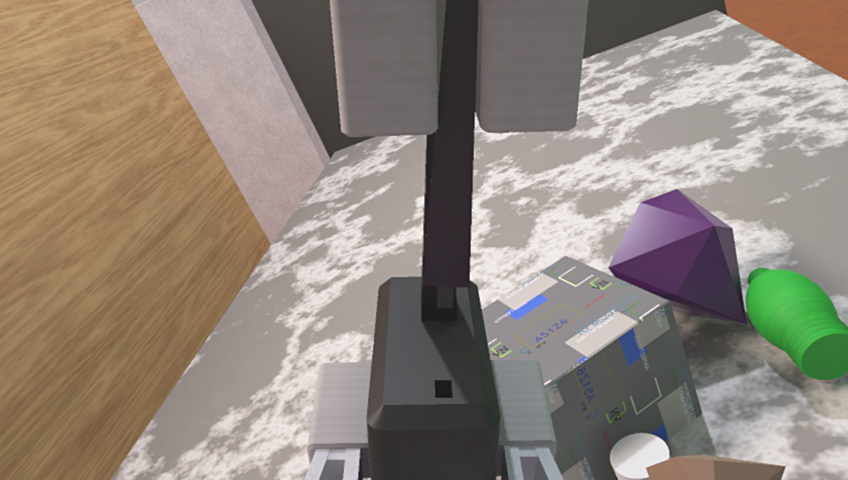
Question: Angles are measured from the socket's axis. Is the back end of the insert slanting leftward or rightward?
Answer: It slants rightward.
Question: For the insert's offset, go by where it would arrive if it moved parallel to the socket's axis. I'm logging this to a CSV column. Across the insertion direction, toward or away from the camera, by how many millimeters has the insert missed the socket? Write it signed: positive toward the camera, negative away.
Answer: -2
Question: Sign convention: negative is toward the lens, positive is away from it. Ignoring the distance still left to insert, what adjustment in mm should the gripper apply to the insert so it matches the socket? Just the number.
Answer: -2
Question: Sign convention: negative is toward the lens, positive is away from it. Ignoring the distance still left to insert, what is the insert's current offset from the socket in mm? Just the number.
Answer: 2
